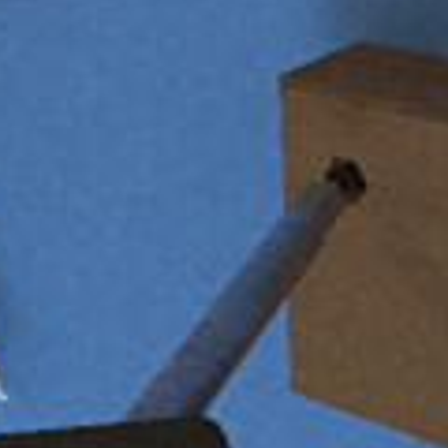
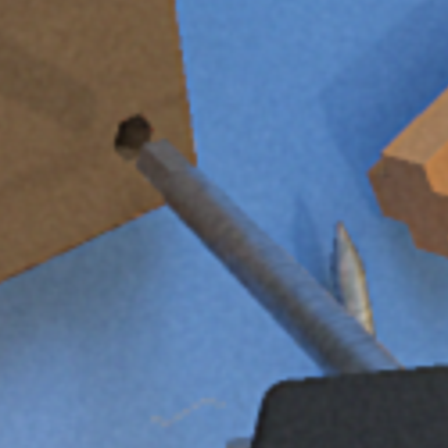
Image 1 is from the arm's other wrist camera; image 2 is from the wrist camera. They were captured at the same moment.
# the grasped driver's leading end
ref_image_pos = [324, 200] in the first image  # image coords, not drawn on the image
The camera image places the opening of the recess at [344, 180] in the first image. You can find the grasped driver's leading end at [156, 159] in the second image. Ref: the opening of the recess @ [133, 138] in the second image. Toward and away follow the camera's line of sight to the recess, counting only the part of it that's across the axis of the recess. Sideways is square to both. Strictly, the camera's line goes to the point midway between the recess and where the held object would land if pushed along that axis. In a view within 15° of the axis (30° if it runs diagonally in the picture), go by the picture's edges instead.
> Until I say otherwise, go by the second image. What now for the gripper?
Tilt the grasped driver's rear end 12° up in the image and 17° away from the camera, pivoting on its tip. Move the grasped driver 1.5 mm up in the image and 1.7 mm away from the camera. Then slide it straight in.
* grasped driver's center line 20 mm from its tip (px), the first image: [271, 272]
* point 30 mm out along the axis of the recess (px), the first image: [168, 269]
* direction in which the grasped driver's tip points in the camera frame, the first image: [0.46, -0.25, 0.85]
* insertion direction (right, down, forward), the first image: [0.75, -0.23, 0.62]
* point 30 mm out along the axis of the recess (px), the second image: [312, 192]
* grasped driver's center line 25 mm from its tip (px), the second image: [234, 239]
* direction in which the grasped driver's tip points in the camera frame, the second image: [-0.46, -0.20, 0.86]
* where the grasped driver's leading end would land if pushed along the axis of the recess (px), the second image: [119, 147]
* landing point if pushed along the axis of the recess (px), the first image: [361, 181]
